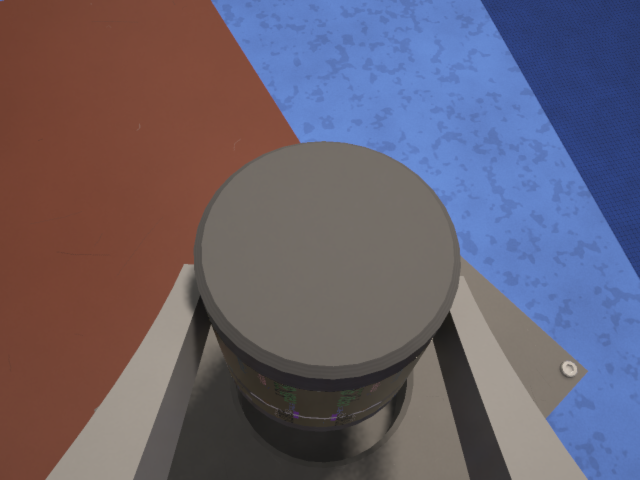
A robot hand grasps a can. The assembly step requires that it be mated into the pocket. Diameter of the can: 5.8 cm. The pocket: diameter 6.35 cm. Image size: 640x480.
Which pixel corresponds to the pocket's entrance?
(321, 369)
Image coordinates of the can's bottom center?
(318, 334)
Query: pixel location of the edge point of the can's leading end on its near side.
(307, 424)
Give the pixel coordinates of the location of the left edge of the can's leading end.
(232, 323)
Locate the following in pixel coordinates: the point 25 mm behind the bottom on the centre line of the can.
(322, 303)
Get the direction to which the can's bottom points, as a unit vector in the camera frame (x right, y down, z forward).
[-0.04, 0.48, 0.88]
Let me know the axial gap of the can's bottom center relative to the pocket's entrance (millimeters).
37.8
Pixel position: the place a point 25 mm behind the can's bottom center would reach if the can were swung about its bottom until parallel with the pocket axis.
(322, 303)
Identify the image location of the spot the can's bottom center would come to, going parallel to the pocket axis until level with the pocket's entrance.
(315, 368)
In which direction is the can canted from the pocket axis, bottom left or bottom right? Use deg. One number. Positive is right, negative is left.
0.1
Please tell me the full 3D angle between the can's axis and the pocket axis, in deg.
0.1
